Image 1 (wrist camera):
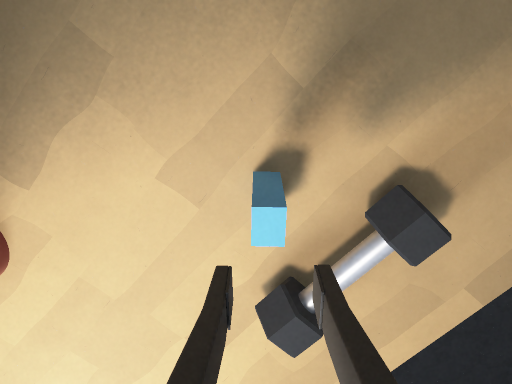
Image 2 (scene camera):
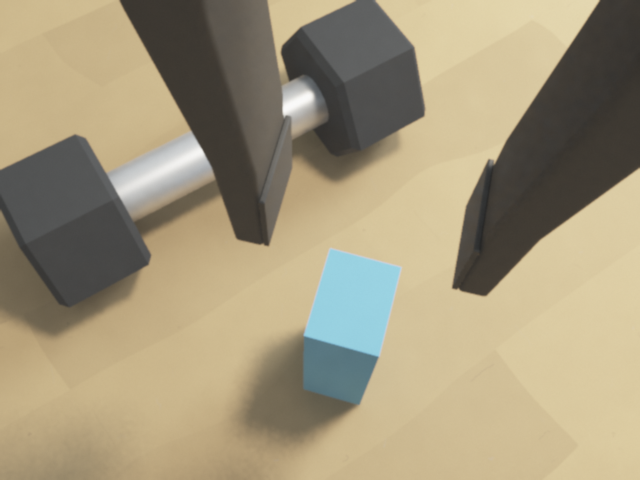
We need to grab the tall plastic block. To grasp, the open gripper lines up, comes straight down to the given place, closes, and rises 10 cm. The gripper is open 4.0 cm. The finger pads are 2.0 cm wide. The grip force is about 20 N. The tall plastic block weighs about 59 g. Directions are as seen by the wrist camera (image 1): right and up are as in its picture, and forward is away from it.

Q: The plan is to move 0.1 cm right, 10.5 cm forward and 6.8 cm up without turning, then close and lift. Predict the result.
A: The fingers miss it, and close on air.

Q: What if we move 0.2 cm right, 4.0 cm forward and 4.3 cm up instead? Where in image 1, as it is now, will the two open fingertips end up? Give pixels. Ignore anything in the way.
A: [240, 196] and [305, 195]

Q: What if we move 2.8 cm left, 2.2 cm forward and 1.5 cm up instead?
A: [185, 245] and [256, 244]

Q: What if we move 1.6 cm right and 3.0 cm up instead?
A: [264, 221] and [344, 220]

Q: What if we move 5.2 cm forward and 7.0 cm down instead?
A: [238, 368] and [299, 368]
